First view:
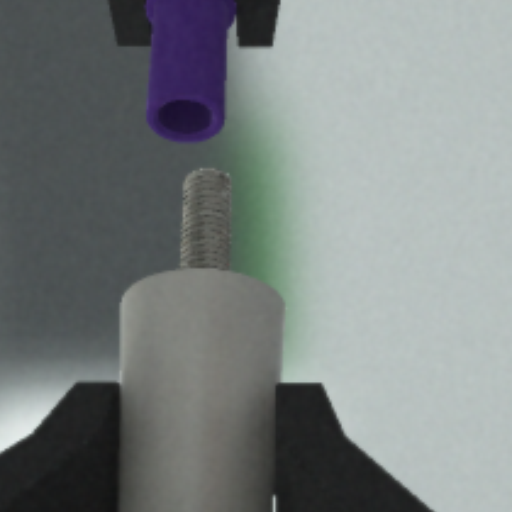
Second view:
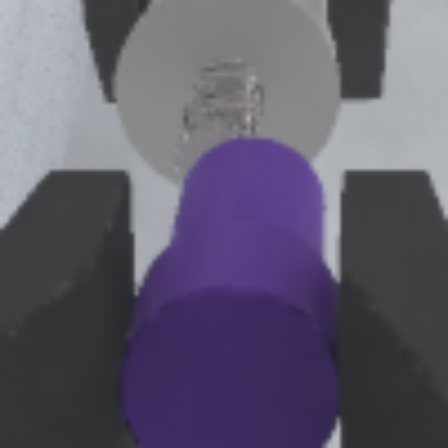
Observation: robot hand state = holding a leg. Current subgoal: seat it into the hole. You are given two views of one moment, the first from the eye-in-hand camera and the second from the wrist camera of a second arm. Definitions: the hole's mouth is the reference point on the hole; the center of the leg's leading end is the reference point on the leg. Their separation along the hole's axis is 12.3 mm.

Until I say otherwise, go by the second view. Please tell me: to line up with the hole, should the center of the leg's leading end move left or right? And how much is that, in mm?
right, 4.2 mm
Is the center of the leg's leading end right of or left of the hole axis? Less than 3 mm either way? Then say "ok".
left
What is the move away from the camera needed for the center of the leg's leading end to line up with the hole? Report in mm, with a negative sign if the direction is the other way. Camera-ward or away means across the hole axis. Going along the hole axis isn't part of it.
-0.8
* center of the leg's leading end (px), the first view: (208, 181)
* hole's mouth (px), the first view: (185, 120)
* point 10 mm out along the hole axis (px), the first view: (182, 169)
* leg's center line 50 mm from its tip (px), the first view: (197, 477)
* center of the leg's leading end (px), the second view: (214, 161)
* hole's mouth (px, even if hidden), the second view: (252, 204)
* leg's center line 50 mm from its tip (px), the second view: (239, 28)
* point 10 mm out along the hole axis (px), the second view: (257, 168)
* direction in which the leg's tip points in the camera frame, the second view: [0.00, 0.28, -0.96]
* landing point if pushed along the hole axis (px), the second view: (206, 206)
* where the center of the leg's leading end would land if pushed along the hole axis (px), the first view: (210, 120)
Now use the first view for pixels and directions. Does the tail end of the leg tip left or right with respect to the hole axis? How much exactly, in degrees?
0.0 deg
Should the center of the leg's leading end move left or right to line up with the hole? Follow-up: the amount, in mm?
left, 4.3 mm
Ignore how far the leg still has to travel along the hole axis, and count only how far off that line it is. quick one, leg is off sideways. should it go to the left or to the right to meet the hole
to the left
